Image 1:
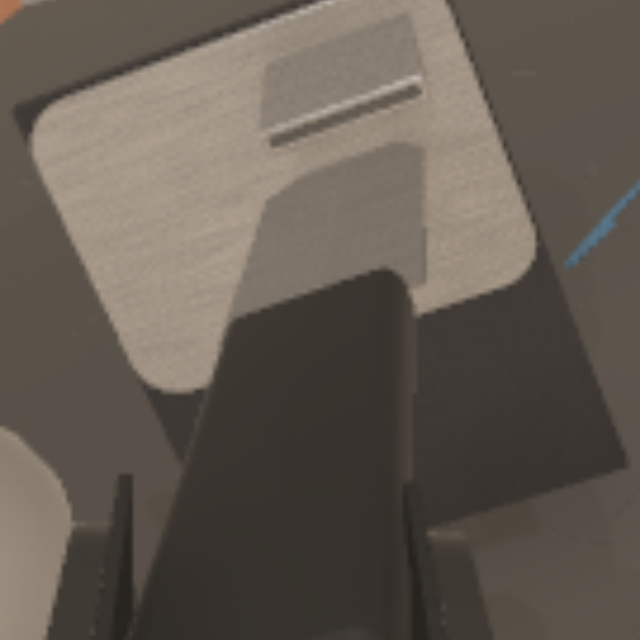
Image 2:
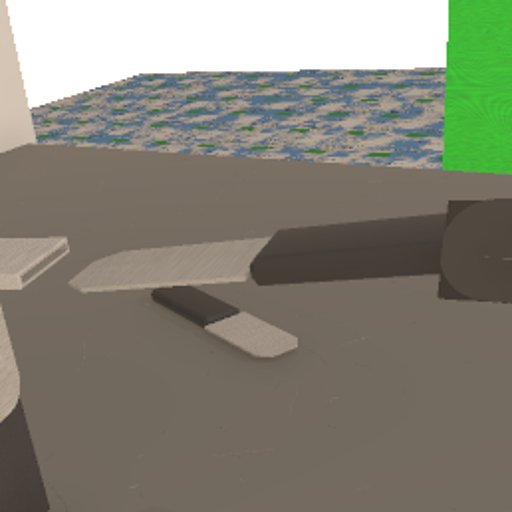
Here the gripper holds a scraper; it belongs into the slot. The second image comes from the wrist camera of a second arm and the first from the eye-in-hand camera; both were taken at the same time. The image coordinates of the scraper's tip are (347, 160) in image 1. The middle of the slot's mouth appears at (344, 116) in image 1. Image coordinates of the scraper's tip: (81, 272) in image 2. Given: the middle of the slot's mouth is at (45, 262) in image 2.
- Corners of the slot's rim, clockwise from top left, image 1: (267, 137), (417, 83), (422, 95), (272, 149)
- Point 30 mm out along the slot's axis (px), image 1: (349, 188)
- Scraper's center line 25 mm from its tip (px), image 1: (337, 215)
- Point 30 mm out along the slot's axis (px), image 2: (135, 262)
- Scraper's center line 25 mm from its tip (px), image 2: (154, 266)
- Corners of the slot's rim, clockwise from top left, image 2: (20, 276), (66, 242), (67, 249), (22, 284)
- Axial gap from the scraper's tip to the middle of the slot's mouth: 12.2 mm
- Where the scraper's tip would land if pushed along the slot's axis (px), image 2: (45, 272)
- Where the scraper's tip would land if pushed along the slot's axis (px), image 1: (345, 132)
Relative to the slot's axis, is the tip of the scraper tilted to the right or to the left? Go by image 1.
Right
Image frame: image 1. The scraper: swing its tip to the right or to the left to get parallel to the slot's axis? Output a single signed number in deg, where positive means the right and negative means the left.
-5
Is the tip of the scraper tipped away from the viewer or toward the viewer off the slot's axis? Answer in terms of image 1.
Away
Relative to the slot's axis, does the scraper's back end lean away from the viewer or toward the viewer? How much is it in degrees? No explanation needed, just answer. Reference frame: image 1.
4 deg toward
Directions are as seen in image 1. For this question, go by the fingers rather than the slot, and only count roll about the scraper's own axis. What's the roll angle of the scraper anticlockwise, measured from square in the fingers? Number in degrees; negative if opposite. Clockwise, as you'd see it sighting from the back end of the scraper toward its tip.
+25
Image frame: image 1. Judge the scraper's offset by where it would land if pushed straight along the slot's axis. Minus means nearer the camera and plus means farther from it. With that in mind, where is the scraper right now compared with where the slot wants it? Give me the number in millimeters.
+3.0 mm
